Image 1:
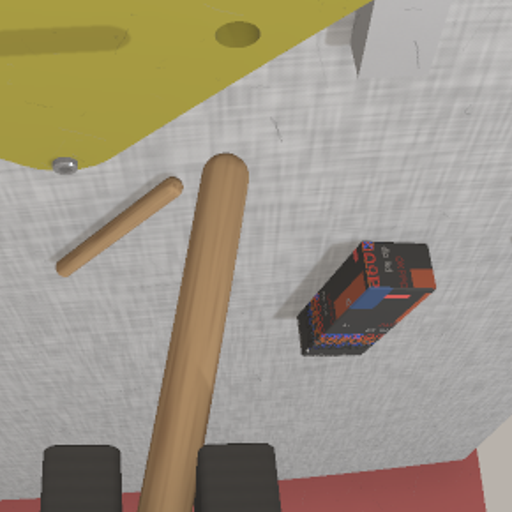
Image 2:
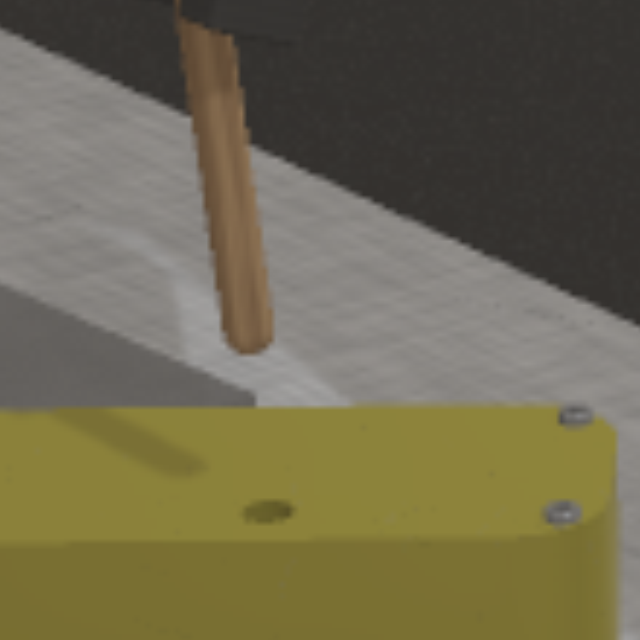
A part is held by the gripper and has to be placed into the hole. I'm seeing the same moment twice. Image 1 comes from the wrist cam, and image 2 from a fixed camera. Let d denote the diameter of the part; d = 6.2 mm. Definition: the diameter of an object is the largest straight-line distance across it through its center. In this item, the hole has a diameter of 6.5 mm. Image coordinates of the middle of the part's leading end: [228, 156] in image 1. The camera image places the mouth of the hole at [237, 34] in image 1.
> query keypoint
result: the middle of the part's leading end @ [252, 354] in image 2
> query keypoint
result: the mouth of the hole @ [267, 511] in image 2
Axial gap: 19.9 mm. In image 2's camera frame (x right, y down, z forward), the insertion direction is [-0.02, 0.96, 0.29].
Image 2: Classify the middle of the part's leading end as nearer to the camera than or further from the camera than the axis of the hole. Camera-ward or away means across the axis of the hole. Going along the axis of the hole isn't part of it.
further

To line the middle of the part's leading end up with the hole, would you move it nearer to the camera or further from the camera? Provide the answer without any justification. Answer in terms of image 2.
nearer

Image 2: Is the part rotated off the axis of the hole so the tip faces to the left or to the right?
right

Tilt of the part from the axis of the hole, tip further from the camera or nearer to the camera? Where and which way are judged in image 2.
nearer
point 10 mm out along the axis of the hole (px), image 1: [242, 93]
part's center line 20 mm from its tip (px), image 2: [229, 194]
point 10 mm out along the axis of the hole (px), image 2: [264, 436]
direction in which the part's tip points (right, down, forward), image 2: [0.11, 0.98, 0.14]
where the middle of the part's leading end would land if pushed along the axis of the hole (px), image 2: [258, 505]
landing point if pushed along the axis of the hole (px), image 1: [221, 34]

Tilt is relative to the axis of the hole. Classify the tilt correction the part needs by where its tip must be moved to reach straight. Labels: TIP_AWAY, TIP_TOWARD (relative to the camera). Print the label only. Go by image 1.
TIP_TOWARD

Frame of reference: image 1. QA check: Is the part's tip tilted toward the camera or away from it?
The tip is tilted 2° away from the camera.
